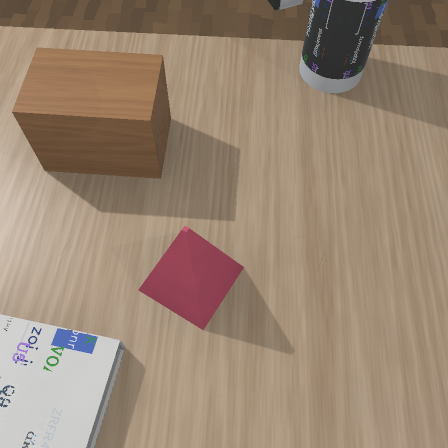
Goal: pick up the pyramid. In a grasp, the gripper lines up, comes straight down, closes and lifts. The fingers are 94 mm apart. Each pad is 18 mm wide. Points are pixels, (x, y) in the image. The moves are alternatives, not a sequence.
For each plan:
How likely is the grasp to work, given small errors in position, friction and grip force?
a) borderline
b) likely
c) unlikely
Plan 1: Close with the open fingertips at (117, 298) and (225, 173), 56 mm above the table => b
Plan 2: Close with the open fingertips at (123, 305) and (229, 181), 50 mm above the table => b
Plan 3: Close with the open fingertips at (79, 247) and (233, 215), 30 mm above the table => c
